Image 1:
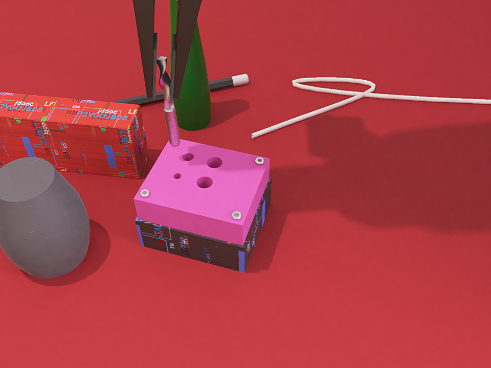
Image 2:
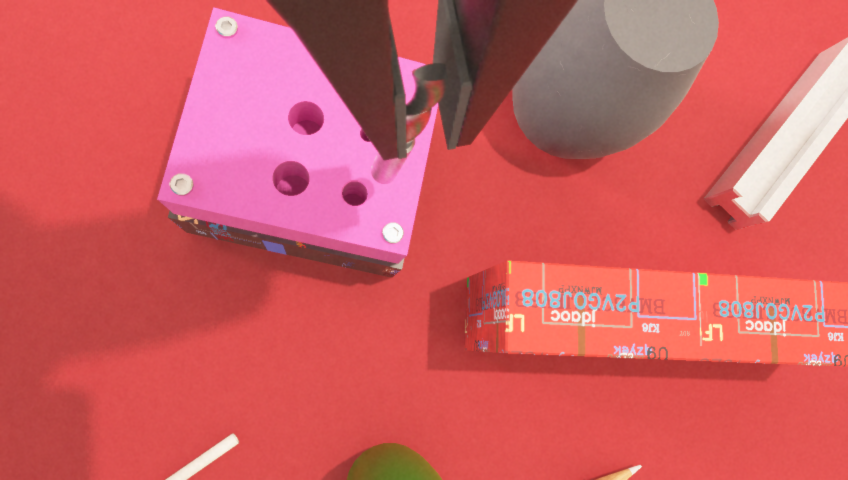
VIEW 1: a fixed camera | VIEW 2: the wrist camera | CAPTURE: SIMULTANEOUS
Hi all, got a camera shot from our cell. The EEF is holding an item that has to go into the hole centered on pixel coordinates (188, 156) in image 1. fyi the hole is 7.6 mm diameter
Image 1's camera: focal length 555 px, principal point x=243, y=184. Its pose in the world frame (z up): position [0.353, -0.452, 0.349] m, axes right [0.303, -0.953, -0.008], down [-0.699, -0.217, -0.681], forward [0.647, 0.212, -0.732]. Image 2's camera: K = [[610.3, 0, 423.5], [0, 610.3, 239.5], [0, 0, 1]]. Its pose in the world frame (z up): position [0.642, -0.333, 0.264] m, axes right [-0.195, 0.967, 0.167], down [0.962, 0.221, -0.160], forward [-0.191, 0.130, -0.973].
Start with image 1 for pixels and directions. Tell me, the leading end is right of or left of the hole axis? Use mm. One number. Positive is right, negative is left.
-7
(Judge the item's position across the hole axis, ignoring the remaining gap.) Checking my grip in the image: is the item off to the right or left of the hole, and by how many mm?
Left, 7 mm
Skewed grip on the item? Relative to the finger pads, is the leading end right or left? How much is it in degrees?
Right, 10 degrees
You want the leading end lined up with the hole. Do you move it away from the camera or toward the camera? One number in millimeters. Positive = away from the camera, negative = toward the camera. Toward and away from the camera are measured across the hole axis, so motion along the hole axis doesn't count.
1
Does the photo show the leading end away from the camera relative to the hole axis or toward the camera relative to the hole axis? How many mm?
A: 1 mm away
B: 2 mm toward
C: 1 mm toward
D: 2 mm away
C
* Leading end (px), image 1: x=175, y=142
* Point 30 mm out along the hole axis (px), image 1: x=184, y=123
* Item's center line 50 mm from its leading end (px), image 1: x=164, y=79
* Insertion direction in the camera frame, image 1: [0.01, 0.68, 0.73]
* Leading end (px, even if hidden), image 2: x=383, y=172
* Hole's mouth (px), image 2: x=355, y=193
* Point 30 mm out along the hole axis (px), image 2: x=361, y=165
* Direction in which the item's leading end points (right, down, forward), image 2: [-0.20, 0.16, 0.97]
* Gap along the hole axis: 15 mm
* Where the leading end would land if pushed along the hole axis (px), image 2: x=378, y=185
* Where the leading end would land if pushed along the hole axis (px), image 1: x=177, y=158
